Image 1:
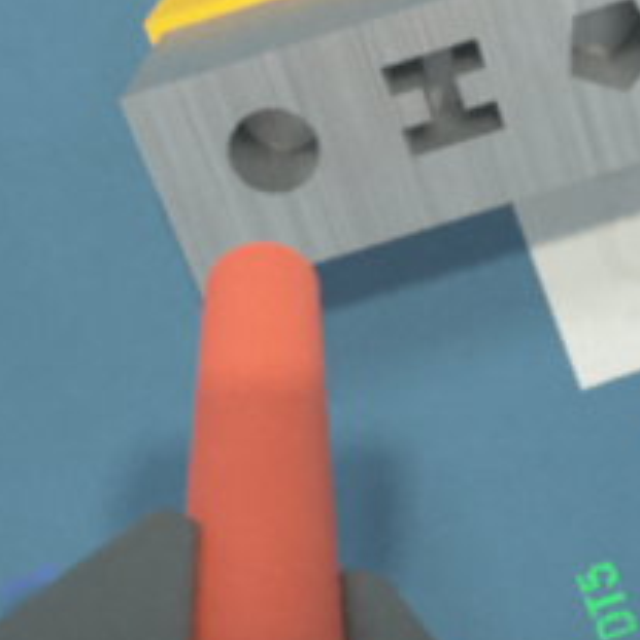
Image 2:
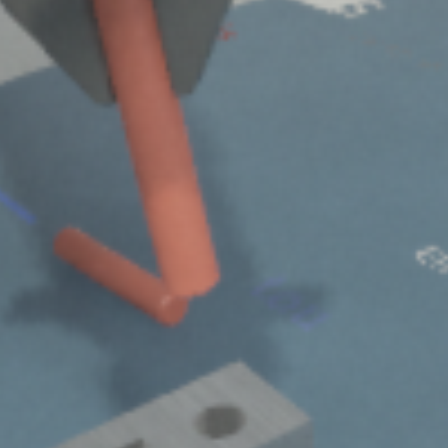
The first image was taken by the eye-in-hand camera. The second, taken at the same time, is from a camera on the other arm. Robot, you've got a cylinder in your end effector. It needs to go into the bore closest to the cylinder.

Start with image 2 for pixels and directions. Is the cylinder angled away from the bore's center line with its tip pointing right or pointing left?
Right
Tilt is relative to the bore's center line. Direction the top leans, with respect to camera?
Away from the camera.
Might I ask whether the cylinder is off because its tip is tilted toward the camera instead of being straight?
Yes
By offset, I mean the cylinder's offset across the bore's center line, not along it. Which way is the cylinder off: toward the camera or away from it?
Away from the camera, 1.9 mm.
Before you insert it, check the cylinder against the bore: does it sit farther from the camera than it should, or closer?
Farther
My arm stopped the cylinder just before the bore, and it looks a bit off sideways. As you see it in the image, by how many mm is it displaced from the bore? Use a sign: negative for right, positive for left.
+2.1 mm
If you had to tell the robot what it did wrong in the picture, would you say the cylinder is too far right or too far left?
I'd say it's too far left.
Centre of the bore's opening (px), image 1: (273, 151)
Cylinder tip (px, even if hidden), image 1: (261, 286)
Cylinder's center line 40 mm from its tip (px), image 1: (260, 545)
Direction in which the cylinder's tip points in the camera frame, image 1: [-0.18, -0.36, 0.91]
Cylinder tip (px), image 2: (192, 285)
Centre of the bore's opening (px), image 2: (220, 421)
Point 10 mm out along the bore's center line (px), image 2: (215, 385)
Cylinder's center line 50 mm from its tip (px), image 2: (139, 60)
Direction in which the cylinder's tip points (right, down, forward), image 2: [0.10, 0.79, 0.61]
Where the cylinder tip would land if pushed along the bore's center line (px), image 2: (210, 417)
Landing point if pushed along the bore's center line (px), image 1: (288, 167)
